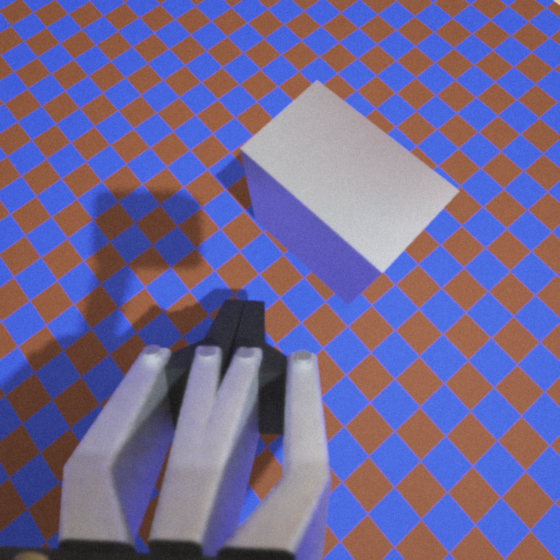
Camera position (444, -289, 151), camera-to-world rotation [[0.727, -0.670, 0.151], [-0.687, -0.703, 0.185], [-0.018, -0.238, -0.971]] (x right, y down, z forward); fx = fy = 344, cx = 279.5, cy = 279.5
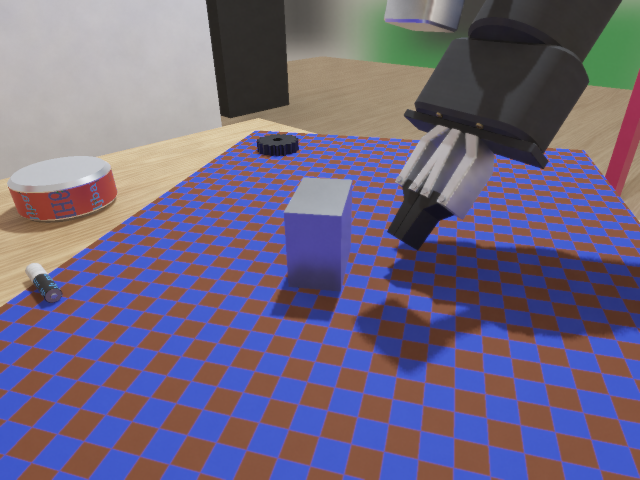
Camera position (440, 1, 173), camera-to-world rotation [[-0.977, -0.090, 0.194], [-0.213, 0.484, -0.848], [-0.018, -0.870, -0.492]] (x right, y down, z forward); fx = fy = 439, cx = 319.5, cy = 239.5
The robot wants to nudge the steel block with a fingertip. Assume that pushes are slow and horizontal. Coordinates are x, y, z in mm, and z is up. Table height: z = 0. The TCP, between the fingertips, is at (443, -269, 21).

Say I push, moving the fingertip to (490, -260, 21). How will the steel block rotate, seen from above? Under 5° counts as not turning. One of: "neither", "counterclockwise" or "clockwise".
neither
